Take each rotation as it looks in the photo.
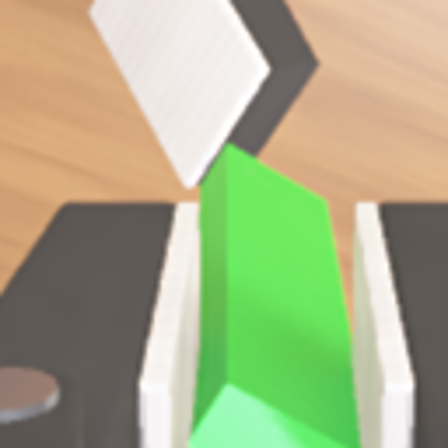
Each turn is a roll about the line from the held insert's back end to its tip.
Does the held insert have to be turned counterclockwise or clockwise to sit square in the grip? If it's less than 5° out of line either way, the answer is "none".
Counterclockwise
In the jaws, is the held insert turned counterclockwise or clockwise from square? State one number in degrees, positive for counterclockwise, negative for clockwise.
-32
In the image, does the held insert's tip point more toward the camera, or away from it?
Away
